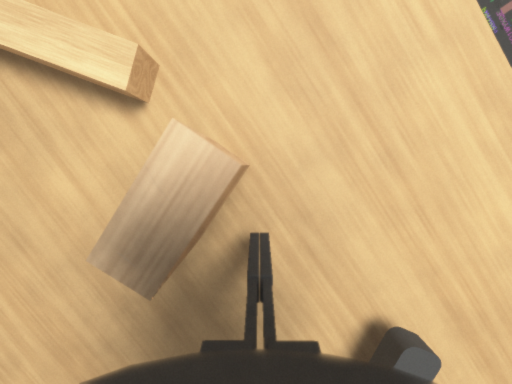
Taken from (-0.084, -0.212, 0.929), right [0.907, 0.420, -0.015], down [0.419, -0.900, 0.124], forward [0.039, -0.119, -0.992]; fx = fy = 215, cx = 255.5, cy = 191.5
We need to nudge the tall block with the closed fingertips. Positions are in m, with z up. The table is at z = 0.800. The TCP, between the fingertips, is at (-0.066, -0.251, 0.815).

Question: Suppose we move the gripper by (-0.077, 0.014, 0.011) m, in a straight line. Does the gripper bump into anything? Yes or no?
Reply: Yes

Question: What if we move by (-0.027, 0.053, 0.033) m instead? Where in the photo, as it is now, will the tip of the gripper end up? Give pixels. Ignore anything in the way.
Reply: (255, 119)
